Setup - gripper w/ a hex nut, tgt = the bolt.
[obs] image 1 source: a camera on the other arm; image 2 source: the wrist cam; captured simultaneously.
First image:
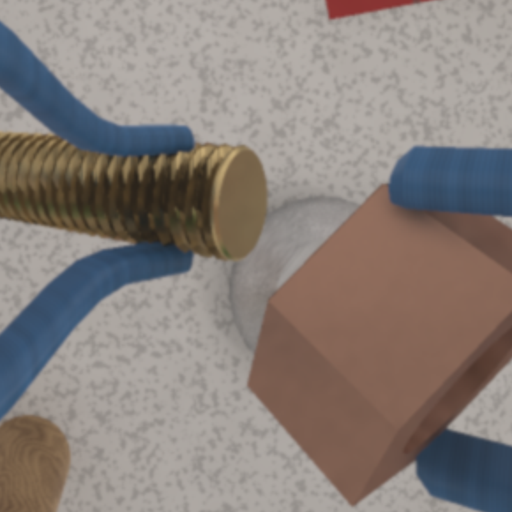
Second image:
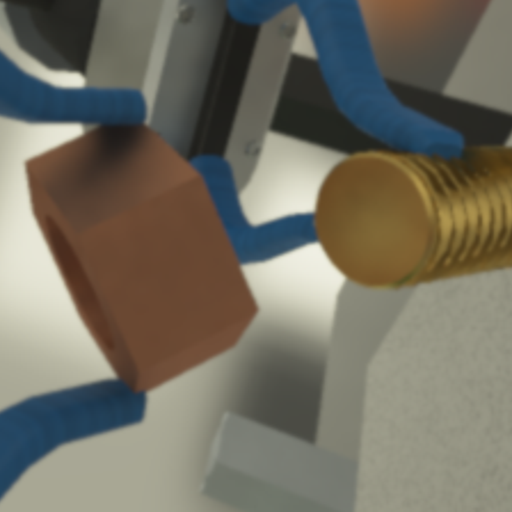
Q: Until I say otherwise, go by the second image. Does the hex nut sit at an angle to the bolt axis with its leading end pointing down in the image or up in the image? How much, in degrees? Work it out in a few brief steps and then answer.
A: Leading end at [185, 229]
20 mm back along its center line: [80, 281]
If it were straight, that would be at [89, 238]
The difference has a component of 42.5 px down in the image
At about 6.24 px/mm, that's 42.5 / 6.24 = 6.8 mm
Its rear end leans asin(6.8 / 20) = 20° that way, so its leading end points up in the image
=> up, 20°
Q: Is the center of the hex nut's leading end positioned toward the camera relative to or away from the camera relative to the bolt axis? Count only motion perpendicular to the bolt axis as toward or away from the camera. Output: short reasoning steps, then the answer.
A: The second image: leading end at [185, 229], bolt at [367, 220]
The first image: leading end at [345, 282], bolt at [244, 203]
Let g be the gap along the axis, d the offset away from the second image's camera, and s the offset downward in the second image
s ≈ -1.6 mm
In the second image it looks 28.8 mm out along the axis: 0.59 g + 0.81 d + 0.01 s = 28.8
In the first image it looks 16.4 mm out along the axis: 0.9 g - 0.33 d + 0.29 s = 16.4
Solving: g = 25.1 mm, d = 17.3 mm
=> away
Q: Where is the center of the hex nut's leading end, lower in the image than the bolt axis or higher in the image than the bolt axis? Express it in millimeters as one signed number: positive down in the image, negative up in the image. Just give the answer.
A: -1.6
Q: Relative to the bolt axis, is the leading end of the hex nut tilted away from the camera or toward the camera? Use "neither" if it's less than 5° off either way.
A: toward
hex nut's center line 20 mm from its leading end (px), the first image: [463, 385]
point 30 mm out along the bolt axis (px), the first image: [405, 223]
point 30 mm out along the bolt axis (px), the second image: [241, 234]
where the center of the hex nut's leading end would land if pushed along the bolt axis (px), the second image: [285, 219]
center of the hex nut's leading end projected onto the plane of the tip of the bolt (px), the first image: [204, 256]
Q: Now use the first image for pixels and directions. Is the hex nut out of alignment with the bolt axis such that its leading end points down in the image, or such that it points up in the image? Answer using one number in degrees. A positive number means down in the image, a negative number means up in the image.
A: -32
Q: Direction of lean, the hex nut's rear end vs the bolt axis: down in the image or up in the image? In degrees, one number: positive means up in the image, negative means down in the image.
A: -32
